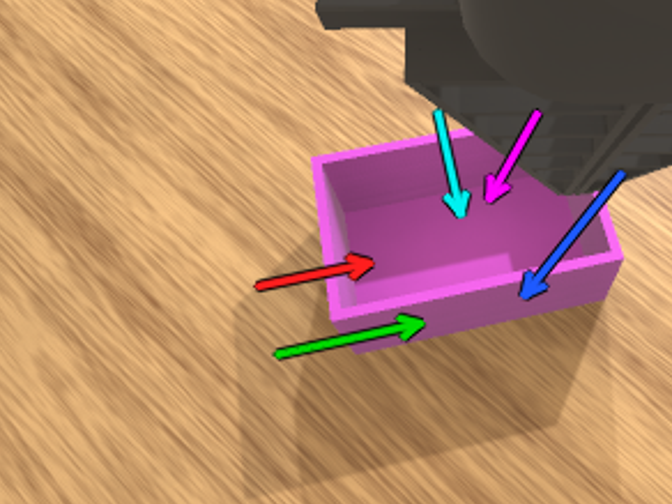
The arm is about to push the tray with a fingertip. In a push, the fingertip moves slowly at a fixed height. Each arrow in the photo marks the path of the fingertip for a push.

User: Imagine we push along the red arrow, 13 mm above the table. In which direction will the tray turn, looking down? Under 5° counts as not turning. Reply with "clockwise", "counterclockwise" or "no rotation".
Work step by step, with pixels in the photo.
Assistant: The push goes from (258, 286) to (369, 263).
In the photo, it goes mostly right.
The center of mass is at (465, 236). Projected to the push's height, it's at (465, 242).
The push's line passes through the center of mass.
Pushing right, through the center of mass, slides it with almost no turn.
Answer: no rotation
